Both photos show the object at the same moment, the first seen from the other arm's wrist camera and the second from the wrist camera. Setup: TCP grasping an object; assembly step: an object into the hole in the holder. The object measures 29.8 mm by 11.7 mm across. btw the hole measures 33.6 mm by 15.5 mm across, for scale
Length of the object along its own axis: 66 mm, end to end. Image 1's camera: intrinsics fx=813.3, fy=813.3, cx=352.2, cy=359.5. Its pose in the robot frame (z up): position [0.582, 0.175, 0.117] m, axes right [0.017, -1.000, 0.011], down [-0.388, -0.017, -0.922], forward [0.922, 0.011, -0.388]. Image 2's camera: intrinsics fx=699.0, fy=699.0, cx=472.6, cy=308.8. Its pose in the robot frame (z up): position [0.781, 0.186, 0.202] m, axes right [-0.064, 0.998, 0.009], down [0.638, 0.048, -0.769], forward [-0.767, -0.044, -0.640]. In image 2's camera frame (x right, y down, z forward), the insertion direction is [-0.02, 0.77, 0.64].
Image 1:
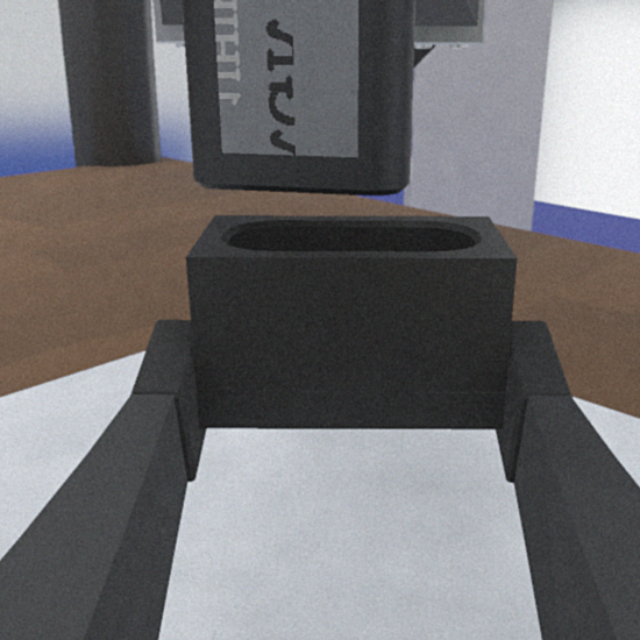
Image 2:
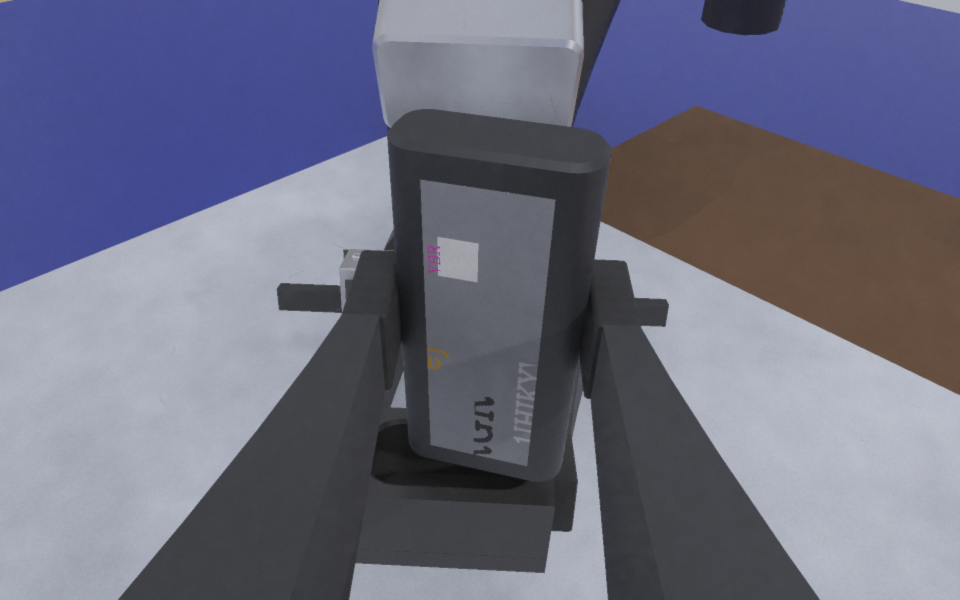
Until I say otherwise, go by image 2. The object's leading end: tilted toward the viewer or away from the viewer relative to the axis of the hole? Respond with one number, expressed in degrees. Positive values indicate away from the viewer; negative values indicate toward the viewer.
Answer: +1

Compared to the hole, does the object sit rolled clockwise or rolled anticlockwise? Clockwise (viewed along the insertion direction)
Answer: Clockwise

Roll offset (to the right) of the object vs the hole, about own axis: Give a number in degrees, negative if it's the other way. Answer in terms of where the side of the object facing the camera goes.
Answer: -12

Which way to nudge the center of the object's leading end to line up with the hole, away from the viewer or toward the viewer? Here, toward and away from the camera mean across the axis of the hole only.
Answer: Away

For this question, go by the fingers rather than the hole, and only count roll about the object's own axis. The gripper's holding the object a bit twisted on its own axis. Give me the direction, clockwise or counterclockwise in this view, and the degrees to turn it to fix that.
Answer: Counterclockwise, 12°
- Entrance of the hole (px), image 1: [351, 234]
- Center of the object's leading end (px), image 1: [301, 186]
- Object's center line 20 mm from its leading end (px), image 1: [298, 29]
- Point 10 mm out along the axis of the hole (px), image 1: [351, 160]
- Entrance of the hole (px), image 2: [450, 452]
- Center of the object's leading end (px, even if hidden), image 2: [485, 447]
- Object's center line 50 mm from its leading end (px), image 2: [494, 232]
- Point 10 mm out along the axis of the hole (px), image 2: [450, 419]
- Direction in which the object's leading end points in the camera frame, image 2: [-0.01, 0.76, 0.65]
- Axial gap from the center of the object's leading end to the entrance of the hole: 6.0 mm
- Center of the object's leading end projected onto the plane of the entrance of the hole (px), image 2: [484, 467]
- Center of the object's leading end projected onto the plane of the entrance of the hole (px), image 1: [302, 228]
